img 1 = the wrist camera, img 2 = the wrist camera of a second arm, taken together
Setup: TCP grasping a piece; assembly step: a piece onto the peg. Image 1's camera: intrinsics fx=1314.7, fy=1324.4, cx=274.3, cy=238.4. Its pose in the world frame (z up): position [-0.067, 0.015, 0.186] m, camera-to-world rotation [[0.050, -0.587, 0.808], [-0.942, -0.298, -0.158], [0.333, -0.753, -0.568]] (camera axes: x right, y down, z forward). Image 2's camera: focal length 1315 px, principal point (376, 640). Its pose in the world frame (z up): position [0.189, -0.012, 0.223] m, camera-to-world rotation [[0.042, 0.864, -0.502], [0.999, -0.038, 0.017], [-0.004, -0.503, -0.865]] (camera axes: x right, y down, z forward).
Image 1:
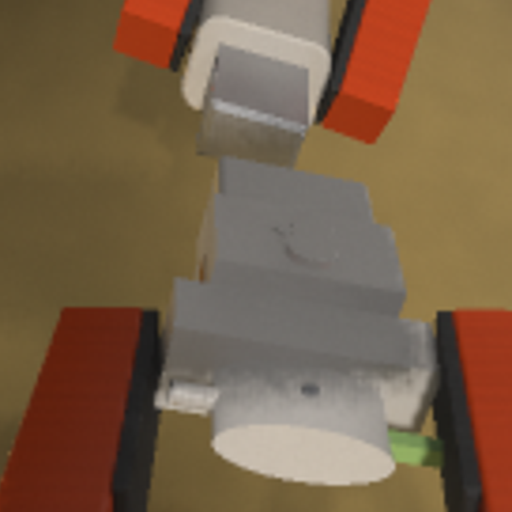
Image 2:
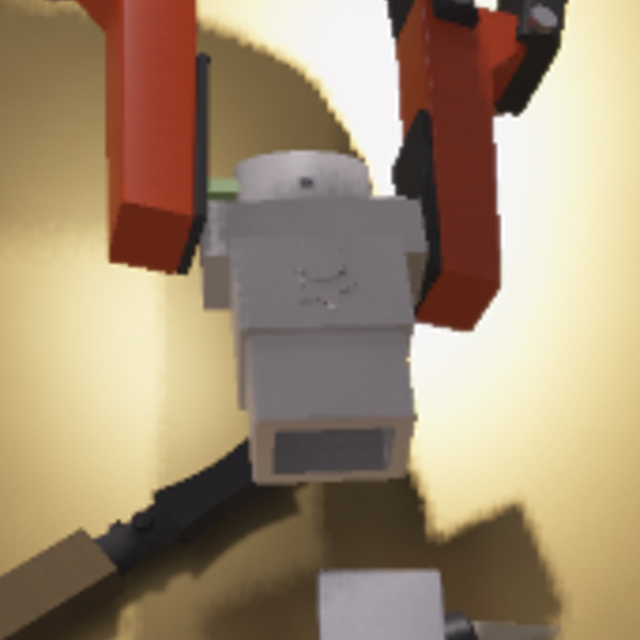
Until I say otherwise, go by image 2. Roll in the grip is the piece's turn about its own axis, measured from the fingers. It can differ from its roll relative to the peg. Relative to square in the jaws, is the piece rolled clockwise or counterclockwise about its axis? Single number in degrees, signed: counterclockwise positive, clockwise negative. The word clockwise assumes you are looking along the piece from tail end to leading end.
-14.2
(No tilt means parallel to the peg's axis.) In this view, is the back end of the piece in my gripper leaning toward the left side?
Yes
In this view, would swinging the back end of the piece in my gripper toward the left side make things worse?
Yes
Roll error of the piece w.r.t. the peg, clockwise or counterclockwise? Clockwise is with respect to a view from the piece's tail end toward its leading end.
Counterclockwise
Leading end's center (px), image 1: (281, 216)
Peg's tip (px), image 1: (251, 143)
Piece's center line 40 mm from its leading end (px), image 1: (299, 402)
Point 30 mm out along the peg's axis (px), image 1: (243, 247)
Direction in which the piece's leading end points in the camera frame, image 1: [-0.05, -0.53, 0.85]
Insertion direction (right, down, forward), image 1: [0.02, -0.51, 0.86]
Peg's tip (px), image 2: (377, 584)
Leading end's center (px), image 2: (333, 451)
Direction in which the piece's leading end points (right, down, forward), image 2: [0.11, 0.90, -0.41]
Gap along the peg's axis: 19.6 mm
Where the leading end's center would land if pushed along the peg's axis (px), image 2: (337, 584)
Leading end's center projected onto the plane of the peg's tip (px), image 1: (283, 151)
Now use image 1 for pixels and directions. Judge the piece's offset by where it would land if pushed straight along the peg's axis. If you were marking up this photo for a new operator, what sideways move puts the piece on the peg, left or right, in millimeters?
Left, 4.8 mm
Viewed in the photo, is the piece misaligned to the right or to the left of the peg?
Right
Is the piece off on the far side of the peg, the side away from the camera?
Yes
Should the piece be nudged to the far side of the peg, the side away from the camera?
No
